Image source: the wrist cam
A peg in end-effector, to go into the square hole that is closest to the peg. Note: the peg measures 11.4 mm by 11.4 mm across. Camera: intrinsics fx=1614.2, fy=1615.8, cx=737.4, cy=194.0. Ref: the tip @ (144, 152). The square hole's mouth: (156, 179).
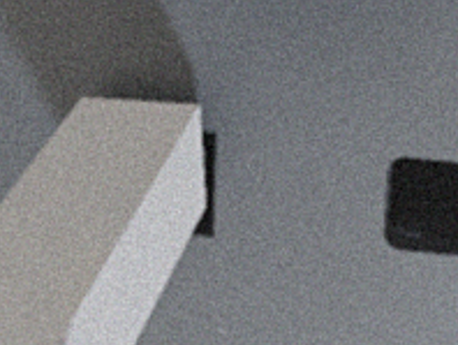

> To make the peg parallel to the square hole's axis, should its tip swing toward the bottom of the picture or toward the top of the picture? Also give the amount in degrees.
5.7° down
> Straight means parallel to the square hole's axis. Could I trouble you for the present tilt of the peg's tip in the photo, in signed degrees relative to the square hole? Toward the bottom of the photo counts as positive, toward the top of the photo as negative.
-5.7°
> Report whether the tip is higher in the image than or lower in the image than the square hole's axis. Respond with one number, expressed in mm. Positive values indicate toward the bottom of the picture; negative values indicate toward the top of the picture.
-3.8
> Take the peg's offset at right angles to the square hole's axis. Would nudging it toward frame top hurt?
Yes
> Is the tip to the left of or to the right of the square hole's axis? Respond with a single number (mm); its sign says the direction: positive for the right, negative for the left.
0.0
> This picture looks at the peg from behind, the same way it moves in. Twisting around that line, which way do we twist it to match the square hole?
Clockwise.
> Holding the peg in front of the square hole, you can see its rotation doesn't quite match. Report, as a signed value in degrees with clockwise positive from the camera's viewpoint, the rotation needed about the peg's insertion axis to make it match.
+2.3 degrees
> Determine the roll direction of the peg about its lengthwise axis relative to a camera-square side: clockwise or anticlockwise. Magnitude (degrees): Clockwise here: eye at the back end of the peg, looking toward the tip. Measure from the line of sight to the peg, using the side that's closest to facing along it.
30.6° anticlockwise
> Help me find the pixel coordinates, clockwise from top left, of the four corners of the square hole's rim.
(98, 120), (215, 132), (213, 236), (99, 225)
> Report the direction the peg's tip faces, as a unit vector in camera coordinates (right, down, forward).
[-0.06, -0.45, 0.89]
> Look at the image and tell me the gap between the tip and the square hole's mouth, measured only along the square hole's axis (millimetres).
2.5
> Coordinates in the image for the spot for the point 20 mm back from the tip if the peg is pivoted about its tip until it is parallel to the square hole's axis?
(81, 228)
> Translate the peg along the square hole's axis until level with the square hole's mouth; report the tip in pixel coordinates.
(151, 144)
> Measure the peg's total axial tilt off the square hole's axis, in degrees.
5.7
